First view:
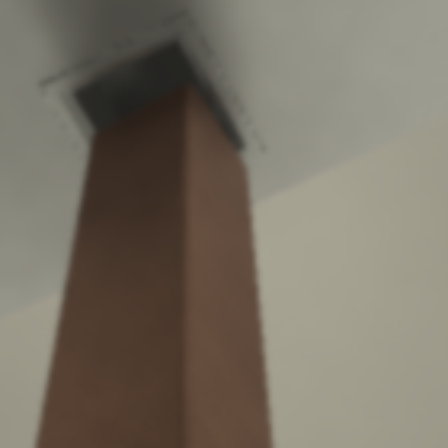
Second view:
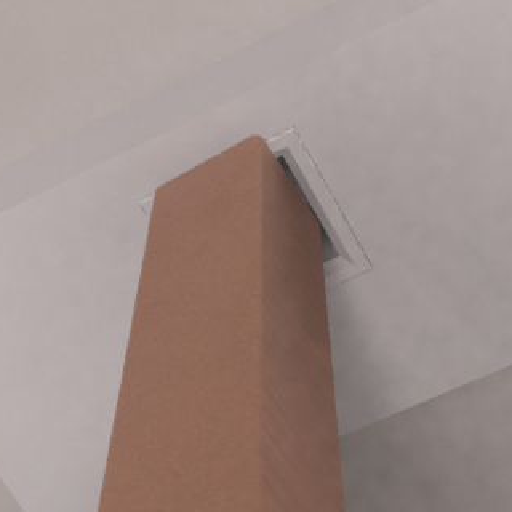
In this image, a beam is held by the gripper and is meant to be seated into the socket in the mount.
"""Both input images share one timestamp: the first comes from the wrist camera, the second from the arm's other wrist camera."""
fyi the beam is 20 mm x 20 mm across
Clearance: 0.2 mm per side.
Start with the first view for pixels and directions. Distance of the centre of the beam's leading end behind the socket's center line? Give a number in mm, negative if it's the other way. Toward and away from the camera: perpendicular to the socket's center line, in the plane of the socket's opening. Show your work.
The first view: leading end at (169,155), socket at (152,119)
The second view: leading end at (237,210), socket at (255,236)
Let g be the gap along the axis, d the offset away from the first view's camera, and s the offset to the right in the first view
s ≈ 3.3 mm
In the first view it looks 5.8 mm out along the axis: 0.42 g + 0.91 d - 0.02 s = 5.8
In the second view it looks -4.1 mm out along the axis: 0.47 g - 0.88 d - 0.04 s = -4.1
Solving: g = 1.9 mm, d = 5.5 mm
Answer: 5.5
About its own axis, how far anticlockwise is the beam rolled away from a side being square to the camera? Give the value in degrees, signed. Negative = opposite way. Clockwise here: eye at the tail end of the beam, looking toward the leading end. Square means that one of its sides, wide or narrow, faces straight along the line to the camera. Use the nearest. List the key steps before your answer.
Across its leading end, its midline runs from (119,182) to (221,128)
Square to the camera, that would run from (110,153) to (229,158)
So it's rolled about 34° anticlockwise
Answer: 34
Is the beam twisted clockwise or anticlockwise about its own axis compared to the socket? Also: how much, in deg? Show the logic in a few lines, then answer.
Across its leading end, its midline runs from (119,182) to (221,128)
Matched to the socket, that would run from (117,180) to (222,130)
So it's rolled about 3° anticlockwise
Answer: 3° anticlockwise
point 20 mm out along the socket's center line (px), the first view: (148,174)
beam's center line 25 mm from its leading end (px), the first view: (166,230)
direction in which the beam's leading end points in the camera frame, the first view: [0.04, -0.35, 0.94]
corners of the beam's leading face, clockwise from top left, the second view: (151,191), (258,131), (323,230), (217,286)
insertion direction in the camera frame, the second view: [0.04, -0.35, 0.94]
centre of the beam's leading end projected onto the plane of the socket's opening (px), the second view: (237,205)
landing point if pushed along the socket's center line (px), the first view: (169,150)
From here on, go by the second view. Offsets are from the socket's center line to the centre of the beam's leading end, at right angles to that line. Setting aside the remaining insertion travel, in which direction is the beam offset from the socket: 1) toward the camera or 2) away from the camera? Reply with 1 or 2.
1
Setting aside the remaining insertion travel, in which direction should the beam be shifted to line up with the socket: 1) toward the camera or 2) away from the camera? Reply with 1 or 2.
2
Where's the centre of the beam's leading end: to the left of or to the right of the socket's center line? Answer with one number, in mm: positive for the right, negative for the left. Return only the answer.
-3.1
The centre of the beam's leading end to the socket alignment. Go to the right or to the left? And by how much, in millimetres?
3.1 mm right
